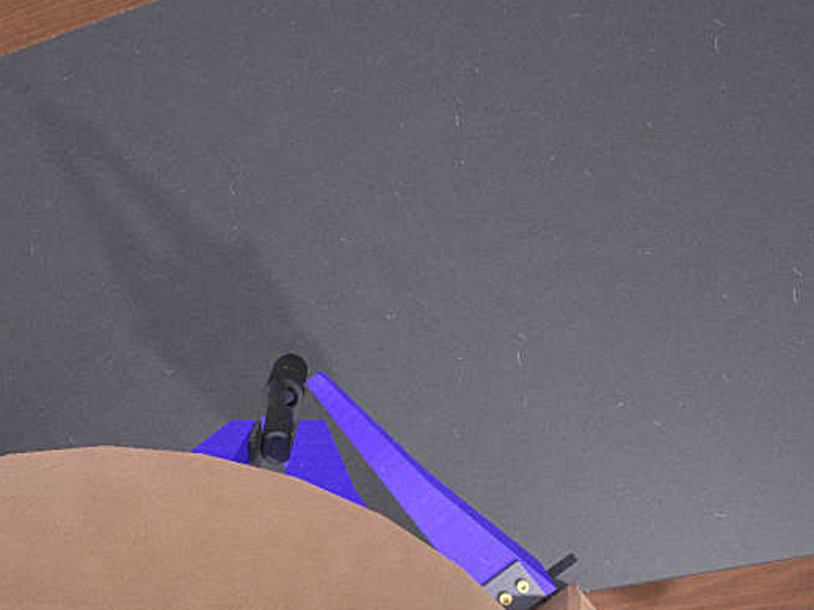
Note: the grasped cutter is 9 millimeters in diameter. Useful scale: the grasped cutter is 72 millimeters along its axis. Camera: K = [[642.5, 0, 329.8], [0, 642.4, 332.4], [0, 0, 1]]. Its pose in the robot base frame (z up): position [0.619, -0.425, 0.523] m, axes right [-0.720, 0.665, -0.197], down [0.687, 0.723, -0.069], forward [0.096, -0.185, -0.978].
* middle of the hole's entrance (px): [282, 398]
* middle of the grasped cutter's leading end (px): [282, 390]
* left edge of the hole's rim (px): [270, 398]
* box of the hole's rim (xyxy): [270, 386, 295, 411]
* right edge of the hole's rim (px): [295, 398]
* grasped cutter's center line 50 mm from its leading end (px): [279, 426]
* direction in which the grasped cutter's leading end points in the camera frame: [-0.05, -0.13, 0.99]
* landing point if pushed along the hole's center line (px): [282, 389]

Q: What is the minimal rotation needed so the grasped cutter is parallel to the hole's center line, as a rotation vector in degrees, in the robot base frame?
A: [1, 3, -1]

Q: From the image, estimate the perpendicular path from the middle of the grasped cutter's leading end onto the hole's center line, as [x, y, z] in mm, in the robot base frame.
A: [2.3, 2.4, -0.7]

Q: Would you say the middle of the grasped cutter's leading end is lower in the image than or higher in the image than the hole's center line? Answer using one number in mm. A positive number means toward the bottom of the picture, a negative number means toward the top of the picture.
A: -3

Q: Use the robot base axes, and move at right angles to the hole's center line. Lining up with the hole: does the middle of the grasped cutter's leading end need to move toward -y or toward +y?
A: +y

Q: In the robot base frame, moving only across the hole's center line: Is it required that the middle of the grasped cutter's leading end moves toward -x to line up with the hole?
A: no

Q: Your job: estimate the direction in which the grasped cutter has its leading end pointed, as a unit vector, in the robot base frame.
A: [0.05, -0.31, -0.95]

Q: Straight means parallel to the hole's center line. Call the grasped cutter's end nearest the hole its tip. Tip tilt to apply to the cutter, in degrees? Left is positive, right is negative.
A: -2.8°

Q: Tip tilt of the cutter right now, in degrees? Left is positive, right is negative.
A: +2.8°
